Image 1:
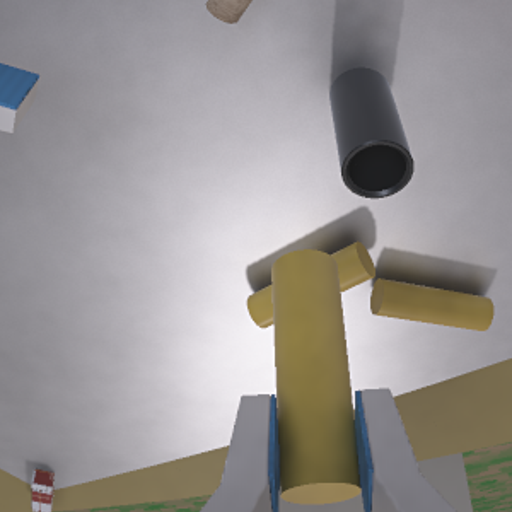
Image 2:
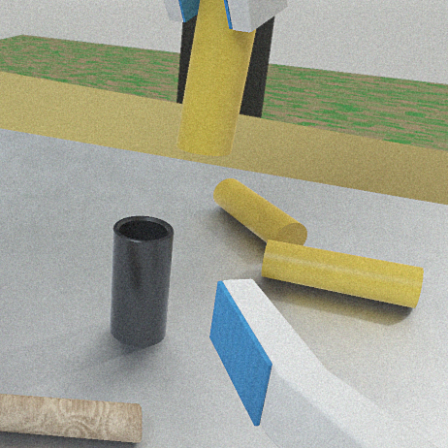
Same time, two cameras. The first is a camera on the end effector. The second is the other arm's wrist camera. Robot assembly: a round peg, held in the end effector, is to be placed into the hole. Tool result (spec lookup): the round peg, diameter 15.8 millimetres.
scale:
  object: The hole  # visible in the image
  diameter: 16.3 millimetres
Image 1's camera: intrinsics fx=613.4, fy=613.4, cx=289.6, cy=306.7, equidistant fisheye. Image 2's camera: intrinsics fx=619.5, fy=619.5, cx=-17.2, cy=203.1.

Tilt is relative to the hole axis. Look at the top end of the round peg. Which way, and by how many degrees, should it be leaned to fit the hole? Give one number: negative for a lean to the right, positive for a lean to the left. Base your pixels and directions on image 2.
+5°
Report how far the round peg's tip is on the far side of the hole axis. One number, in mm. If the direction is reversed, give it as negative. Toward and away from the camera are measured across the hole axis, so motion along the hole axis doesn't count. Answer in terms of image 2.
-14.8
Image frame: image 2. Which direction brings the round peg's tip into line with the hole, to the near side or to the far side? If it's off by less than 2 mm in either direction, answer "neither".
Far side
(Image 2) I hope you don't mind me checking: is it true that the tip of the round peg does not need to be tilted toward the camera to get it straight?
Yes
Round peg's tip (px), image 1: x=304, y=270
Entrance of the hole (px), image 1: x=378, y=171
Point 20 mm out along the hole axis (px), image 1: x=388, y=218
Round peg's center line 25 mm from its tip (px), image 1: x=311, y=363
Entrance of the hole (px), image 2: x=143, y=228
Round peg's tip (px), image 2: x=203, y=148
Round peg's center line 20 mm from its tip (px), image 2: x=215, y=81
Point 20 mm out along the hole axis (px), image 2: x=146, y=175
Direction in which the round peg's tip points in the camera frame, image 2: [-0.06, 0.94, 0.34]
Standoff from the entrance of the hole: 35.5 mm
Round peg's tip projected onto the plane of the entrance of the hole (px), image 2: x=193, y=252
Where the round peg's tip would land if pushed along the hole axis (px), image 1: x=299, y=178
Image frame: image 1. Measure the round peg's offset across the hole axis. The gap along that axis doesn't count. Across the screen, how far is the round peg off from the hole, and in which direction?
22.2 mm to the left
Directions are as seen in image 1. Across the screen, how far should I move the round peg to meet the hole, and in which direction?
22.2 mm to the right
